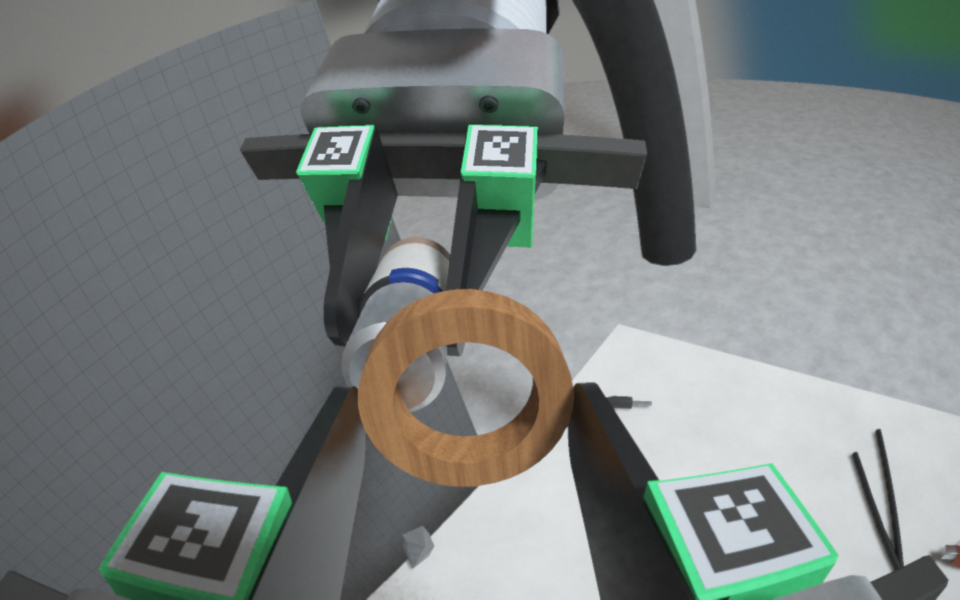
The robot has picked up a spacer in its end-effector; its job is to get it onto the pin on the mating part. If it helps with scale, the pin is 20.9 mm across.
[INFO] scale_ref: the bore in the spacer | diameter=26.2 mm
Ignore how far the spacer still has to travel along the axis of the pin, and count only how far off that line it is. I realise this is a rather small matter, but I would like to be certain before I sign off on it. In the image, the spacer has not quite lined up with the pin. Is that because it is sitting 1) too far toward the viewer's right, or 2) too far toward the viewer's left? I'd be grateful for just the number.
1
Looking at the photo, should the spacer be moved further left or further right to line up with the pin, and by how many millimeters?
Further left, 14.4 mm
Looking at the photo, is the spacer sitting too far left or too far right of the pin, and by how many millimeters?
Too far right, 14.4 mm
